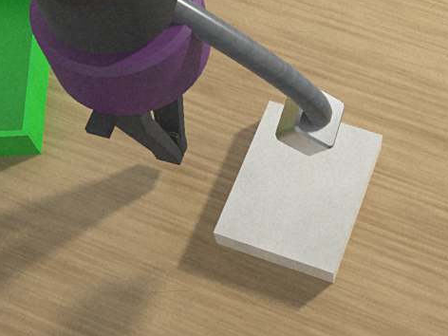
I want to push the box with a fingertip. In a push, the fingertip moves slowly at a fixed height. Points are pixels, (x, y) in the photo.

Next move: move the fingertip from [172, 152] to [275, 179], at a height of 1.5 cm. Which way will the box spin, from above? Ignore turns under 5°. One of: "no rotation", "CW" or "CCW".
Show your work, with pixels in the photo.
In the photo, it goes mostly right.
The center of mass is at [300, 188].
The push's line passes through the center of mass.
Pushing right, through the center of mass, slides it with almost no turn.
Answer: no rotation
